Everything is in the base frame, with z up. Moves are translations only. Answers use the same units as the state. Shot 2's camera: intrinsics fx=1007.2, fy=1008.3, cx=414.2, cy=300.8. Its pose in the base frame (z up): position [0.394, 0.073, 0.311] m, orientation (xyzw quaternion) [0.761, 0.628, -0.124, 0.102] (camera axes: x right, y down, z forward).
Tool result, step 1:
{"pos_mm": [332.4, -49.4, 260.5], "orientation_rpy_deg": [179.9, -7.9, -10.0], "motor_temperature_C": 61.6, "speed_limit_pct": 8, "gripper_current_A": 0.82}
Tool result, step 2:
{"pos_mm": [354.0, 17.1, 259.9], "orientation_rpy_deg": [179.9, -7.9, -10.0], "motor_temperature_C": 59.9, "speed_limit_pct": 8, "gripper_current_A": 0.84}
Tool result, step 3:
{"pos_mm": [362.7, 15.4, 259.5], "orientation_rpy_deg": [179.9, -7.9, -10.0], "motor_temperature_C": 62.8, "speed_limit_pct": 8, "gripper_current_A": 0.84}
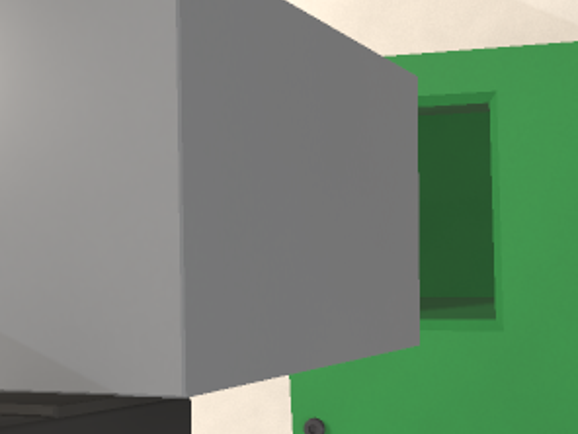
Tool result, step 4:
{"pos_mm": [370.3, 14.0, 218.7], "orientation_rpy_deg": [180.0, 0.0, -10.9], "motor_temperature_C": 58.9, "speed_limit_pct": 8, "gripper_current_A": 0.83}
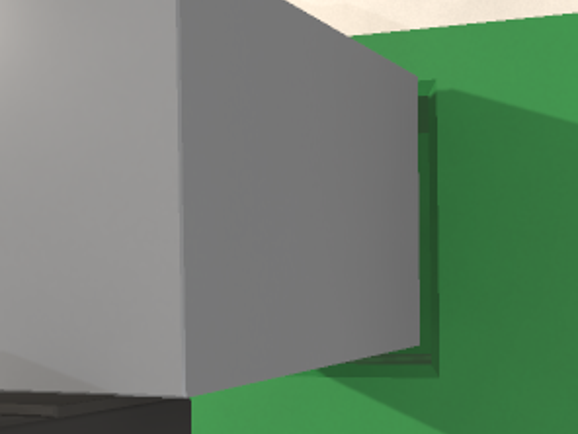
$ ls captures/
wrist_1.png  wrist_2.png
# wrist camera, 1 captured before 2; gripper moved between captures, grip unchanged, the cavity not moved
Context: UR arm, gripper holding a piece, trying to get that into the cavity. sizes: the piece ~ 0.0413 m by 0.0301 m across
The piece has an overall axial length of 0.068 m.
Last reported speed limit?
8%
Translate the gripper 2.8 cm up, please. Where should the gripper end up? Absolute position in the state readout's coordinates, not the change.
[370.3, 14.0, 246.7]
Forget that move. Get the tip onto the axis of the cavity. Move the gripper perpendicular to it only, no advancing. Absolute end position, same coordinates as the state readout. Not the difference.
[372.8, 12.8, 218.7]
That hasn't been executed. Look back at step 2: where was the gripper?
[354.0, 17.1, 259.9]
